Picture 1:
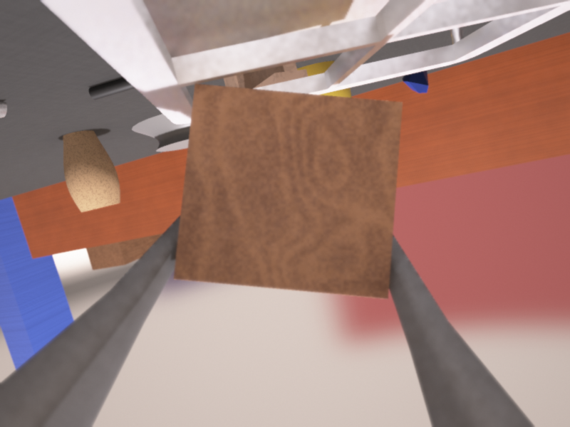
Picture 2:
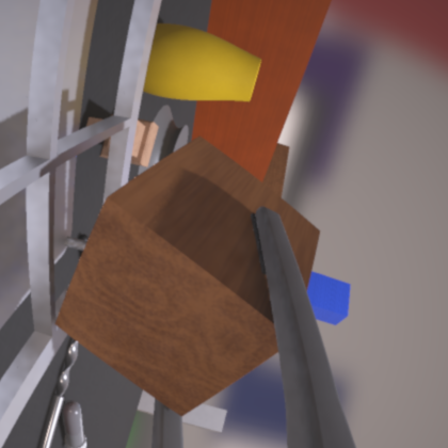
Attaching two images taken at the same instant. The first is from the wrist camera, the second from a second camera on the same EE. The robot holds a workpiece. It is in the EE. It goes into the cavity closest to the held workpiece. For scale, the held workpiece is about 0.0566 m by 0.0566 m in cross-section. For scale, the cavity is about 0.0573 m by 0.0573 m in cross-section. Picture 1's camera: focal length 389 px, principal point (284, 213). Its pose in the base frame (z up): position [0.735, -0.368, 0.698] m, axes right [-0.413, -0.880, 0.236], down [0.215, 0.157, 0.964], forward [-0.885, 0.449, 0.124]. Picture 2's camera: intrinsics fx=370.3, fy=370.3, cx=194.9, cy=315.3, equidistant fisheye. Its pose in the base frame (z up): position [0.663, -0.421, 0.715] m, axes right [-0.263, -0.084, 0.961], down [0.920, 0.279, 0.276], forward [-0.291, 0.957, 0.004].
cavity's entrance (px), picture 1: (270, 88)
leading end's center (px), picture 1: (295, 123)
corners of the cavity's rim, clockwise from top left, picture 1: (180, 87), (376, 45), (327, 89), (197, 118)
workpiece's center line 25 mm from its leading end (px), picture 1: (289, 195)
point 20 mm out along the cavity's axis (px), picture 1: (284, 144)
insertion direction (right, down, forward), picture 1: [-0.24, -0.96, -0.12]
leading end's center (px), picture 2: (125, 225)
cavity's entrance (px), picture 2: (92, 219)
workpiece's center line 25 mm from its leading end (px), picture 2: (186, 271)
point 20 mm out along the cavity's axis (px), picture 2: (145, 233)
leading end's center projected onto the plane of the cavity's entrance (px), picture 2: (85, 215)
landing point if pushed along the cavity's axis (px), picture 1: (285, 81)

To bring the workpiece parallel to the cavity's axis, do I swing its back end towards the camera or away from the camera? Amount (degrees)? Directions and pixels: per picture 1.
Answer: 12 degrees away

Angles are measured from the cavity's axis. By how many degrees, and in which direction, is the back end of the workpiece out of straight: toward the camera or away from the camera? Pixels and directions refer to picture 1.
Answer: 12°, toward the camera

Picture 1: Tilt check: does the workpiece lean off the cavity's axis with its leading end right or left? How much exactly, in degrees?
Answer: 18 degrees right

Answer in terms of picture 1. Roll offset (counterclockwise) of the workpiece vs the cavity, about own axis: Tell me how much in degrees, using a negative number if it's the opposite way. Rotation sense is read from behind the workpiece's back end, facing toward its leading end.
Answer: 7

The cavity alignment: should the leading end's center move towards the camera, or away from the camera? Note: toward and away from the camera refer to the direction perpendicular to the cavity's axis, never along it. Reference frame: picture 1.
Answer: away

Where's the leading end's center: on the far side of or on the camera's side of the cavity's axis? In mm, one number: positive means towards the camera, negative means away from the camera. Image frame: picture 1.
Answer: 5.7

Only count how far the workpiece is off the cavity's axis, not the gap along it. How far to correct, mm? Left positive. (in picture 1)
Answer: 5.7 mm
